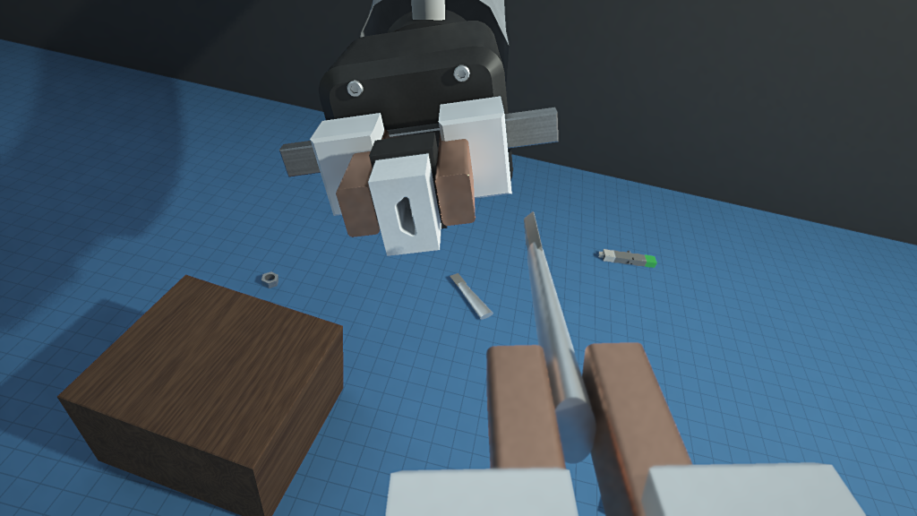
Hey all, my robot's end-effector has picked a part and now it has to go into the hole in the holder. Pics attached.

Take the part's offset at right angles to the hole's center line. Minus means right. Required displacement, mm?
30.0 mm
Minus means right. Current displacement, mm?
-30.0 mm
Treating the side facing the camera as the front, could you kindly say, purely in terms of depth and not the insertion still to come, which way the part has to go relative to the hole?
Toward the back
